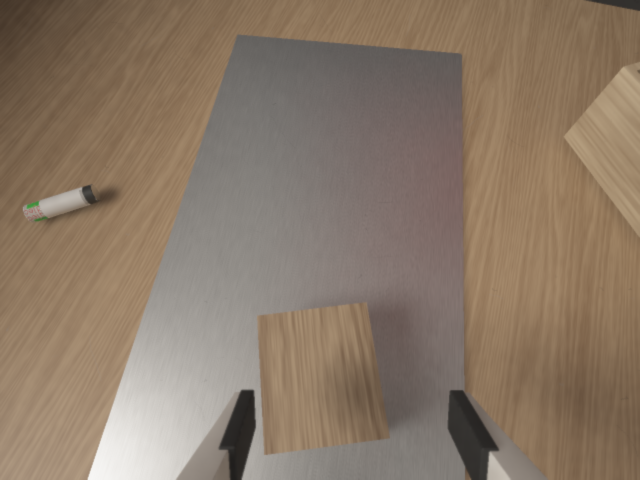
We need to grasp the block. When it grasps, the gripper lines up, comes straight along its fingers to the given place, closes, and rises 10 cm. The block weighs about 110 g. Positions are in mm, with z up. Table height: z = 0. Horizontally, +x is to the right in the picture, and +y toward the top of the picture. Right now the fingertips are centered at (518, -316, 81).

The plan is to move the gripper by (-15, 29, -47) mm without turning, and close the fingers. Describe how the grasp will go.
It's held firmly, and lifts cleanly.

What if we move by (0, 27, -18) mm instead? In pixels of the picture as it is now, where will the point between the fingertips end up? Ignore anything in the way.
(347, 349)

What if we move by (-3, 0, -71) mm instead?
(340, 409)
